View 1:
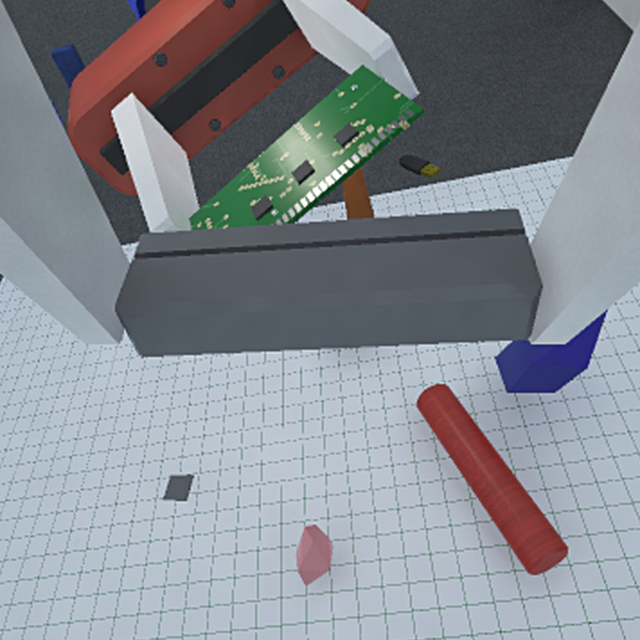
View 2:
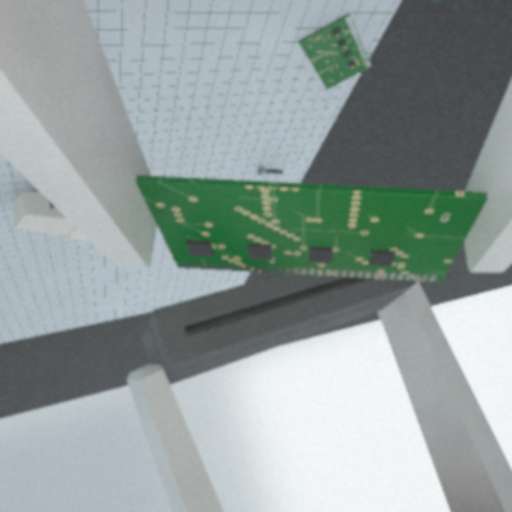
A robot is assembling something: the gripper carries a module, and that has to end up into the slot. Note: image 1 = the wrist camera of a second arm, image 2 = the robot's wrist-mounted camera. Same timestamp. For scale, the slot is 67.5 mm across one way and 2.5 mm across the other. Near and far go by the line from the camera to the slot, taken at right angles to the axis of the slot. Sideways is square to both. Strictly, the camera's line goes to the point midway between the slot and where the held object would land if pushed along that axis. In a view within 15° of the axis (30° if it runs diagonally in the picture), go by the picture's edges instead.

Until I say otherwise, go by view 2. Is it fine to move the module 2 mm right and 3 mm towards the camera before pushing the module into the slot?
No. That move goes the wrong way. Swing the module's tail end 15° right and 15° away from the camera, pivoting on its leading end. Turn it 29° counterclockwise, as seen from its tail end. Shift the module 2 mm right and 3 mm away from the camera. Then slide it straight in.
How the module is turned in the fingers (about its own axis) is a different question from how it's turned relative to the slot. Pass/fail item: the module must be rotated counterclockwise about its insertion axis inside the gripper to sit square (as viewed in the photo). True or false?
True
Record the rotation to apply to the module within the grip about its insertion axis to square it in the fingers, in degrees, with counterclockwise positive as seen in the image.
+3°
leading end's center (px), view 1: x=312, y=204
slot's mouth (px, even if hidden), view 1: x=327, y=248
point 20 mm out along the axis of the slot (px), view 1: x=329, y=194
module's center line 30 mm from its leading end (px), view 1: x=282, y=158
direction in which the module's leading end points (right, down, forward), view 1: [0.30, 0.60, -0.74]
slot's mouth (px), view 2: x=299, y=295
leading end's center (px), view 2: x=309, y=272
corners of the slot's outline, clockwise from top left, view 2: x=186, y=324, x=388, y=263, x=392, y=270, x=189, y=333
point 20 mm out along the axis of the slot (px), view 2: x=327, y=264
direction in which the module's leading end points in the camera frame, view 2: [0.00, 0.44, 0.90]
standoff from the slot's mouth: 17 mm
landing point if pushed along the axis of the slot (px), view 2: x=287, y=297
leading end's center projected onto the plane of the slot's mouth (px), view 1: x=309, y=250
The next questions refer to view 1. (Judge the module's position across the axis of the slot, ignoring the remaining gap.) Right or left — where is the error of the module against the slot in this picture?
Left
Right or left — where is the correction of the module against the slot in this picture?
Right
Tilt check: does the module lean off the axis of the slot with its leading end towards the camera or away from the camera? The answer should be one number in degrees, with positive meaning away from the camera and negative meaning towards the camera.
-10
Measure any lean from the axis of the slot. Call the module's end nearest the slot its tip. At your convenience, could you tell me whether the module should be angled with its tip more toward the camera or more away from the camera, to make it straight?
Away
